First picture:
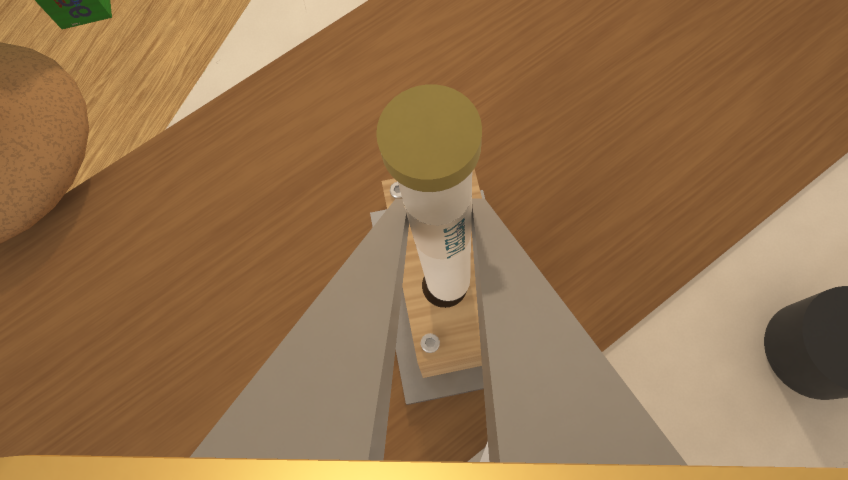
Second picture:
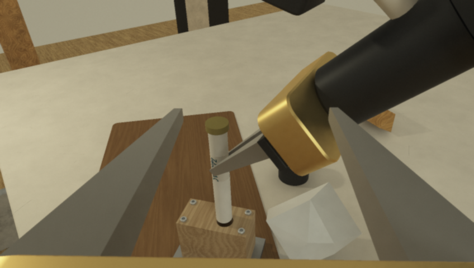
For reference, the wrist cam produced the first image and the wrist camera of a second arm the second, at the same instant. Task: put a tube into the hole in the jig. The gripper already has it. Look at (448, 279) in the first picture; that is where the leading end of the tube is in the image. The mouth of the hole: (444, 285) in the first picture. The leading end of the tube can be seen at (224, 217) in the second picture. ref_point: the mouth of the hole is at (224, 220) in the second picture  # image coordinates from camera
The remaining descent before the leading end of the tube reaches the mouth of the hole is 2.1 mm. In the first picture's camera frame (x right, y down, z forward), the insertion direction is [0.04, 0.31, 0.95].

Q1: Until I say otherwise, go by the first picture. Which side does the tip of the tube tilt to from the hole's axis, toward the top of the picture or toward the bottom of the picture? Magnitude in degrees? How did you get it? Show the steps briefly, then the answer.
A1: Tip at (448, 279)
50 mm back along its center line: (442, 235)
If it were straight, that would be at (449, 230)
The difference has a component of 4.2 px toward the bottom of the picture
At about 3.54 px/mm, that's 4.2 / 3.54 = 1.2 mm
Its top leans asin(1.2 / 50) = 1° that way, so its tip points toward the top of the picture
Answer: up, 1°

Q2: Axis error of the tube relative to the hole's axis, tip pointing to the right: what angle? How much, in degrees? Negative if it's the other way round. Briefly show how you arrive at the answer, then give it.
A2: Tip at (448, 279)
50 mm back along its center line: (442, 235)
If it were straight, that would be at (449, 230)
The difference has a component of 6.6 px to the left
At about 3.76 px/mm, that's 6.6 / 3.76 = 1.8 mm
Its top leans asin(1.8 / 50) = 2° that way, so its tip points to the right
Answer: 2

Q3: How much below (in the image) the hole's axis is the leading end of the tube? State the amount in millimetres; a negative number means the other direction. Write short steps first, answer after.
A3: Tip at (448, 279), hole at (444, 285)
Gap along the axis ≈ 2.1 mm
Pushed straight in, it lands at (448, 281)
Its miss has a component of 3.7 px toward the top of the picture
Scale that way ≈ 2.77 px/mm
Offset = 3.7 / 2.77 = 1.3 mm
Answer: -1.3
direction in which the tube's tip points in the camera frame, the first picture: [0.08, 0.29, 0.95]
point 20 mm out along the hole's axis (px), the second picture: (223, 205)
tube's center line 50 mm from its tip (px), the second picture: (221, 178)
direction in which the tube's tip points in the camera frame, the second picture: [0.02, 0.82, 0.58]
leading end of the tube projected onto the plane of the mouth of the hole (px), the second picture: (224, 219)
